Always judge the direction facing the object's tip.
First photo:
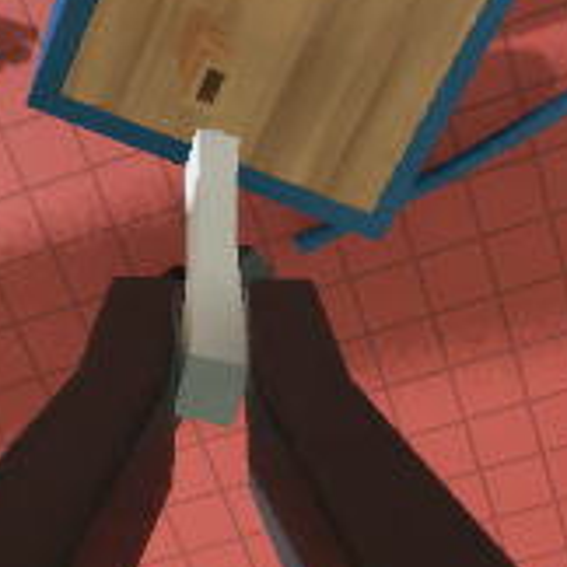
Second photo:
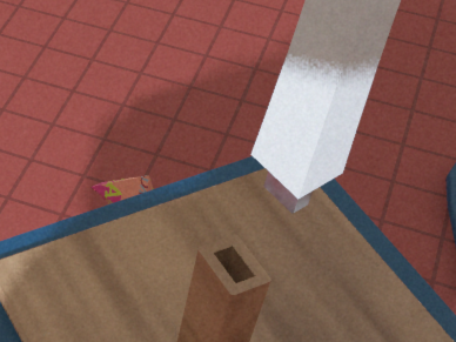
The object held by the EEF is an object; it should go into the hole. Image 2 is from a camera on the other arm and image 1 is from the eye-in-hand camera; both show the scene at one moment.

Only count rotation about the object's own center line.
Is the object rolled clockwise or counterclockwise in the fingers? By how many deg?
counterclockwise, 14.4°
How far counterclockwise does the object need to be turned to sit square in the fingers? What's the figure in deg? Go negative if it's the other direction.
-14.4
